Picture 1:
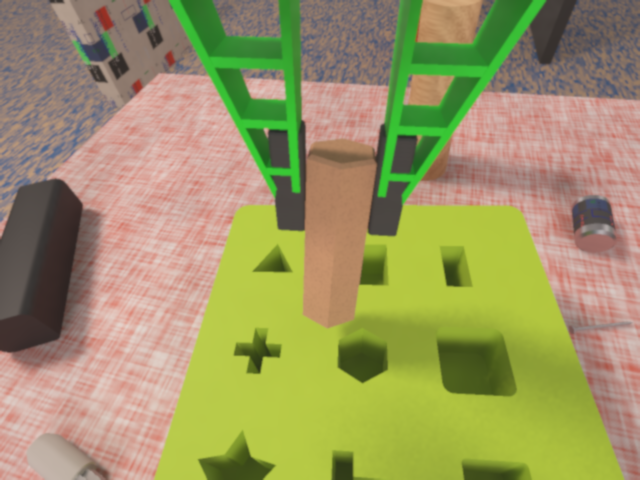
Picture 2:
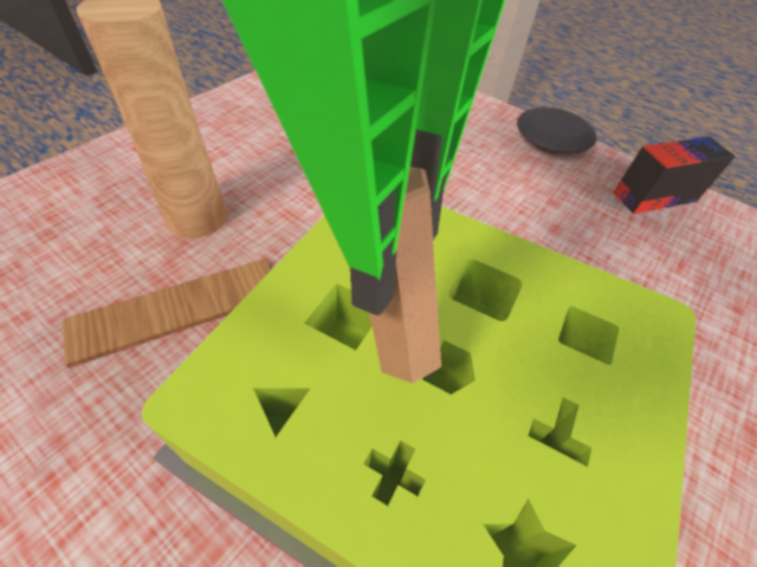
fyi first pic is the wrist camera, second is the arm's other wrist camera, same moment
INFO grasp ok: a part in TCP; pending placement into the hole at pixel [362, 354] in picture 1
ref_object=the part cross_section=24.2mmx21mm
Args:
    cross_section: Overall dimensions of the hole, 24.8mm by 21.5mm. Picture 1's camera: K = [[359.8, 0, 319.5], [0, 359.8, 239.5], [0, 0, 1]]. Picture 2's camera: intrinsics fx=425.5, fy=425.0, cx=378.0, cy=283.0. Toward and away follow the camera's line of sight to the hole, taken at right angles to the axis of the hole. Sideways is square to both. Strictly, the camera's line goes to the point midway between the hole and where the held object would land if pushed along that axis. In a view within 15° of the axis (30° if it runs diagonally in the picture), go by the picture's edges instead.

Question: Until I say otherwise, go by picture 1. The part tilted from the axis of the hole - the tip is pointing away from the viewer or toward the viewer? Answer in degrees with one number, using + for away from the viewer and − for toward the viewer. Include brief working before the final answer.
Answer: Tip at [328, 308]
50 mm back along its center line: [337, 205]
If it were straight, that would be at [320, 231]
The difference has a component of 30.0 px away from the viewer
At about 2.24 px/mm, that's 30.0 / 2.24 = 13.4 mm
Its top leans asin(13.4 / 50) = 16° that way, so its tip points toward the viewer
=> -16
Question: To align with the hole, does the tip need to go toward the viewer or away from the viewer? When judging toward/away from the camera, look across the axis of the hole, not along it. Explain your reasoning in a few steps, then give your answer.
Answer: Picture 1: tip at [328, 308], hole at [362, 354]
Picture 2: tip at [410, 358], hole at [447, 366]
Let g be the gap along the axis, d the offset away from picture 1's camera, and s the offset to the right in picture 1
s ≈ -13.6 mm
In picture 1 it looks 17.3 mm out along the axis: 0.37 g + 0.92 d + 0.1 s = 17.3
In picture 2 it looks -2.8 mm out along the axis: 0.5 g + 0.87 s = -2.8
Solving: g = 18.1 mm, d = 13.0 mm
=> toward
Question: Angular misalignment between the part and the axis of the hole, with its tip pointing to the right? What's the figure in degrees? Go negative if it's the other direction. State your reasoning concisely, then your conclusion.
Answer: Tip at [328, 308]
50 mm back along its center line: [337, 205]
If it were straight, that would be at [320, 231]
The difference has a component of 17.5 px to the right
At about 3.04 px/mm, that's 17.5 / 3.04 = 5.8 mm
Its top leans asin(5.8 / 50) = 7° that way, so its tip points to the left
=> -7
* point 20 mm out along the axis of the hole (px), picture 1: [363, 334]
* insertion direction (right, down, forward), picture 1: [0.07, 0.63, 0.77]
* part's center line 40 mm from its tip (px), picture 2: [398, 271]
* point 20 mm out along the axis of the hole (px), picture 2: [457, 341]
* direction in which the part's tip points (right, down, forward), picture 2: [0.13, 0.77, 0.62]
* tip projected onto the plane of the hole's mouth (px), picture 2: [404, 380]
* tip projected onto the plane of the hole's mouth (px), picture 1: [331, 327]
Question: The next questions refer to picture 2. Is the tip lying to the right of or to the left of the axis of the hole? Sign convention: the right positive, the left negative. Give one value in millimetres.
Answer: -14.1
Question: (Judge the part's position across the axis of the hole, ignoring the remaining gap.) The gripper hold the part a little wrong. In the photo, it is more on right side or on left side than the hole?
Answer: Left side
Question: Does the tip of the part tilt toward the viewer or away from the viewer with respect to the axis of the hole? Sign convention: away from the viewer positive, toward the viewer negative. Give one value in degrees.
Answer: -8
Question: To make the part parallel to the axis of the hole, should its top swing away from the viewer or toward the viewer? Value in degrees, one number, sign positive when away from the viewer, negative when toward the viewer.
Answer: -8
